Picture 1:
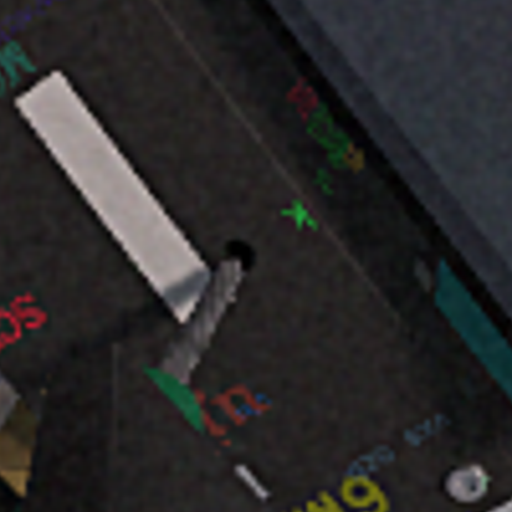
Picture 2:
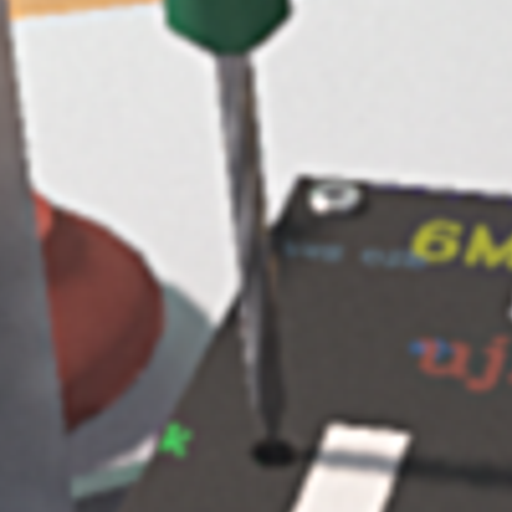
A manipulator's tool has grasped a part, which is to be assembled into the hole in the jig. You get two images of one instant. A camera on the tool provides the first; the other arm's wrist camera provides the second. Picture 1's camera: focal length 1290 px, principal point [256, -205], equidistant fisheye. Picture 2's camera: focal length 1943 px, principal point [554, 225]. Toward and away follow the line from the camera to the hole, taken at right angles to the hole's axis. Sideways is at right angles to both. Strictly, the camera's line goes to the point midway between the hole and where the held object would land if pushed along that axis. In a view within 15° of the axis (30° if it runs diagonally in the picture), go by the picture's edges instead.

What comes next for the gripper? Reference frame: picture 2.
It's lined up and straight, so guide it straight in.
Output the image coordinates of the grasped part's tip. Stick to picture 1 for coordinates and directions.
[236, 259]
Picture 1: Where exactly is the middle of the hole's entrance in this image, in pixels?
[236, 257]
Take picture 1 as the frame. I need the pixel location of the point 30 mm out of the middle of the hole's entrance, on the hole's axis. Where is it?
[170, 372]
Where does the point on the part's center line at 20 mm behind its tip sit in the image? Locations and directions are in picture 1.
[196, 330]
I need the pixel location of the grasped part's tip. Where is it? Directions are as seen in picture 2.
[273, 443]
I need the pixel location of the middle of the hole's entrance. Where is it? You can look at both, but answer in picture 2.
[276, 451]
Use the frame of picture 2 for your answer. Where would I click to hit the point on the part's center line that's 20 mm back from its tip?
[252, 234]
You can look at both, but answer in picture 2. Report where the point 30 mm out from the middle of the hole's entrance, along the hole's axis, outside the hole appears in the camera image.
[244, 128]
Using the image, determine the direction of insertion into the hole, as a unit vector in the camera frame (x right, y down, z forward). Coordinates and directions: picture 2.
[0.00, 0.84, 0.55]
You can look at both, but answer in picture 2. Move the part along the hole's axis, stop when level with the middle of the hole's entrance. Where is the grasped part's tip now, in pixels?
[274, 451]
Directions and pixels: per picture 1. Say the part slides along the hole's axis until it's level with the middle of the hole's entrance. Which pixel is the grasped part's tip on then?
[238, 257]
